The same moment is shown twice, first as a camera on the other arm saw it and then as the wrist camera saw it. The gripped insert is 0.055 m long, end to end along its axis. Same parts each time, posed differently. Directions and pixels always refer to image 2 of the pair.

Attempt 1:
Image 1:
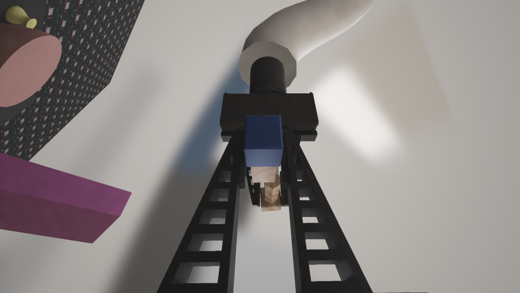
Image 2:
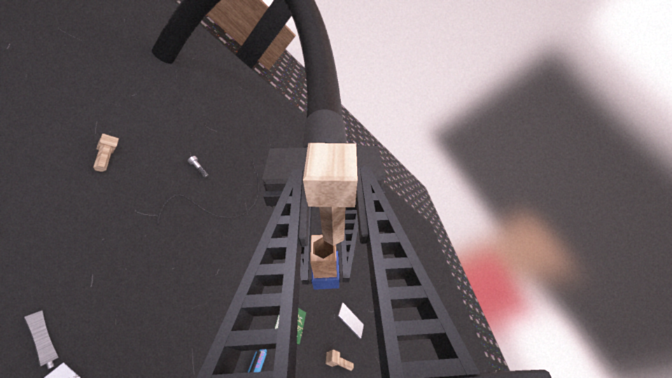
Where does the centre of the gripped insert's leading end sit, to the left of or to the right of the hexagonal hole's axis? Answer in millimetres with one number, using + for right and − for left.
6
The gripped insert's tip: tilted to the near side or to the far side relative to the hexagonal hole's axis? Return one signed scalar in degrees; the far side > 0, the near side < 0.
0
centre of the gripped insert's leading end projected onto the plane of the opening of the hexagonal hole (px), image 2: [334, 243]
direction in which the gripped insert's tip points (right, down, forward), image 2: [-0.02, 0.63, 0.78]

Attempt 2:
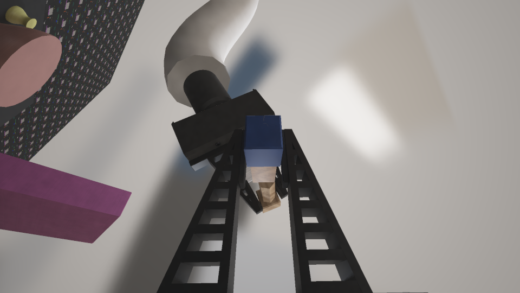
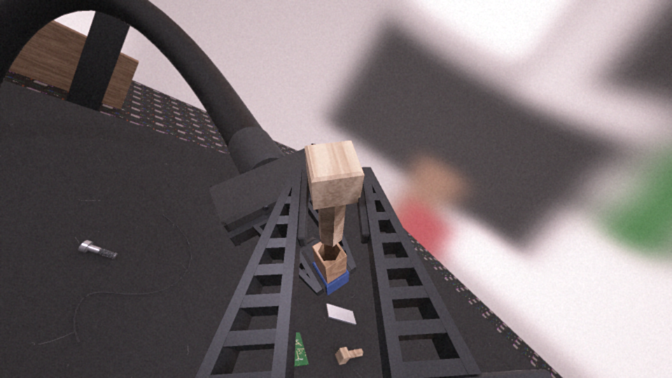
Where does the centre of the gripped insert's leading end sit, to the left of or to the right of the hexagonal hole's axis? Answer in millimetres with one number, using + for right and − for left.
1
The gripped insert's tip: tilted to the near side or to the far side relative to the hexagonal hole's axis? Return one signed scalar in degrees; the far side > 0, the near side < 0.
-1
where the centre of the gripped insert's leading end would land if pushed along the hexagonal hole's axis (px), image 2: [331, 248]
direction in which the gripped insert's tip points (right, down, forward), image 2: [-0.06, 0.64, 0.76]

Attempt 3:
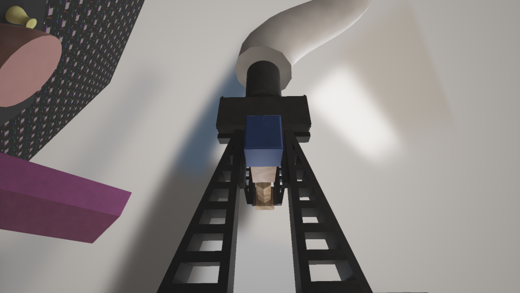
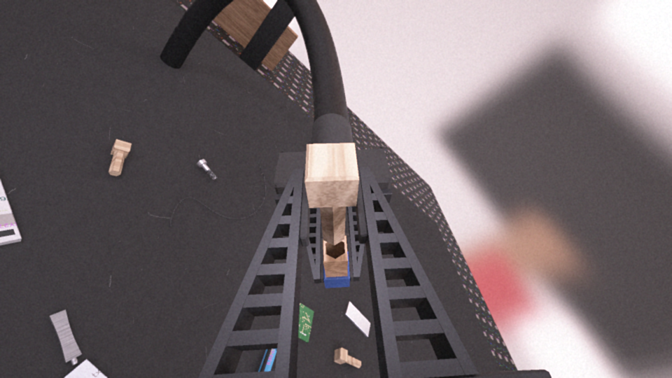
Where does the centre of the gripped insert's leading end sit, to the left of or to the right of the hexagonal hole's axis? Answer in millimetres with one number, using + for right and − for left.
0
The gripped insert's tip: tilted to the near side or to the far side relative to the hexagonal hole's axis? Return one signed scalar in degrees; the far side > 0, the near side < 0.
0
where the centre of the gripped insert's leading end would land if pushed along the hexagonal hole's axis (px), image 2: [334, 248]
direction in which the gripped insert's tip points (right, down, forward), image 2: [-0.02, 0.62, 0.78]

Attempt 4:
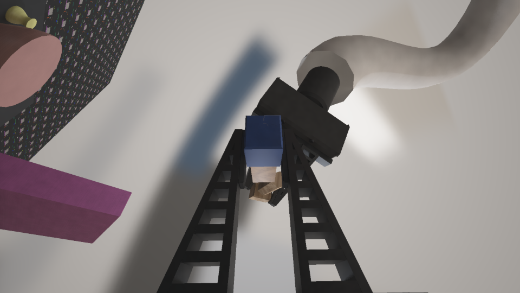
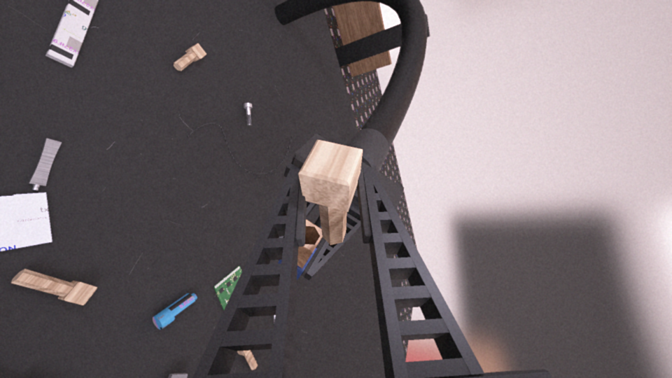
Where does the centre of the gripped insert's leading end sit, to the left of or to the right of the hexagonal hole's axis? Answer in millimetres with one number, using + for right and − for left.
10
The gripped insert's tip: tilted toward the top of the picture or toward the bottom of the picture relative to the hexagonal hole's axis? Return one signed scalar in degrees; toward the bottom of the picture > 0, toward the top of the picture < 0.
0
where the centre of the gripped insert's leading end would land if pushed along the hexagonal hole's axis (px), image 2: [325, 245]
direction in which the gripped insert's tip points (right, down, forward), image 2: [-0.02, 0.62, 0.78]

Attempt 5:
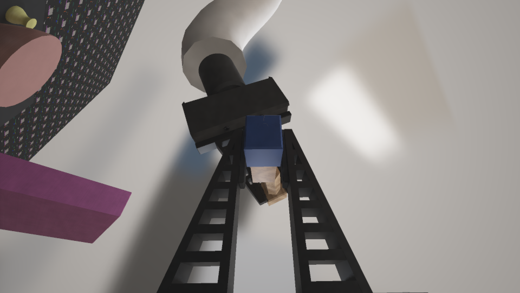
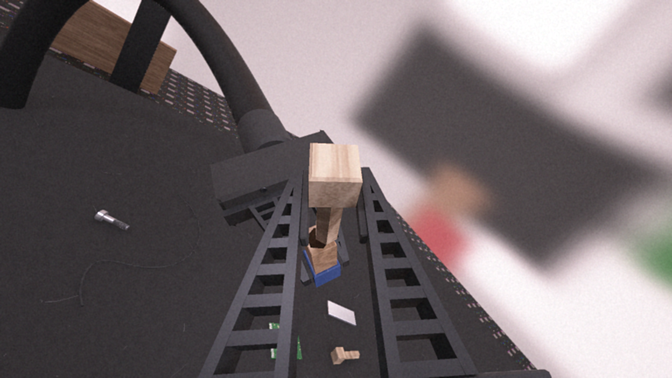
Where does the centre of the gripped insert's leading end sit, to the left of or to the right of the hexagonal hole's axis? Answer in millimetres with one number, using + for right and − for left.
4
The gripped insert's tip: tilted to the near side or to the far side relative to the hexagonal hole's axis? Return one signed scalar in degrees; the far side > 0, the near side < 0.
1
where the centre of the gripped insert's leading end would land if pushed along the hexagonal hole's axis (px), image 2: [326, 234]
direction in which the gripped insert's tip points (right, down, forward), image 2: [-0.11, 0.61, 0.78]
